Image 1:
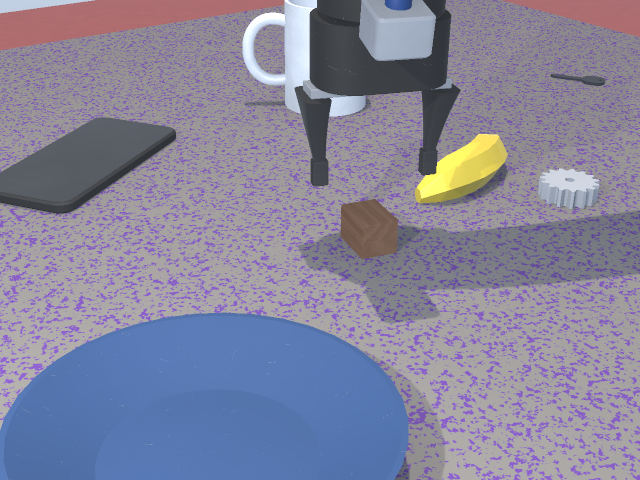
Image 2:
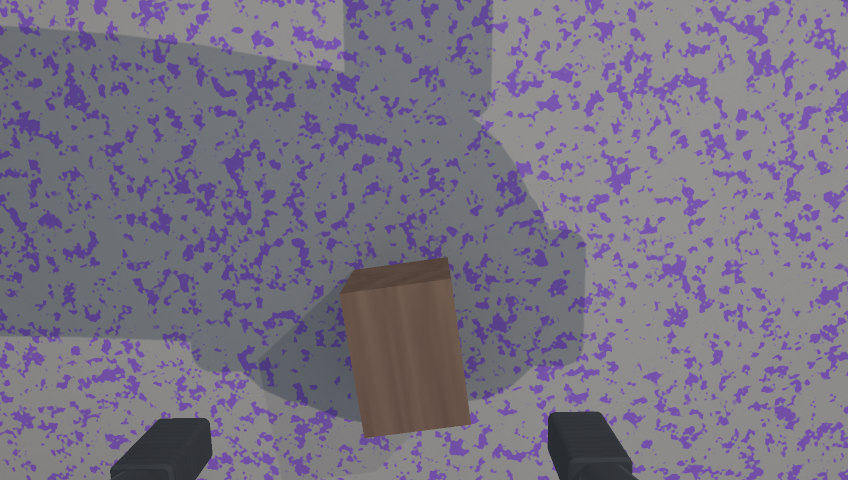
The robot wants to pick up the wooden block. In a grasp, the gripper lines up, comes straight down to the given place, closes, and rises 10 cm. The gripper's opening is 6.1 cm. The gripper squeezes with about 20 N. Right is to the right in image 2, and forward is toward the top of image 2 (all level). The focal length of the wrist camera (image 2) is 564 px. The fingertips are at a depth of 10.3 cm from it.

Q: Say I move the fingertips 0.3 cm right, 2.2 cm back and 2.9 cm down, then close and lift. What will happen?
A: The fingers miss it, and close on air.

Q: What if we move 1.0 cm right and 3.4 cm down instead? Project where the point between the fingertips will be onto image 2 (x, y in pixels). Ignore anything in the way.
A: (433, 362)

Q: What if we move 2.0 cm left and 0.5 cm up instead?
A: (263, 449)

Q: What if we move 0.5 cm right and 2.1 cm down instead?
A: (411, 384)
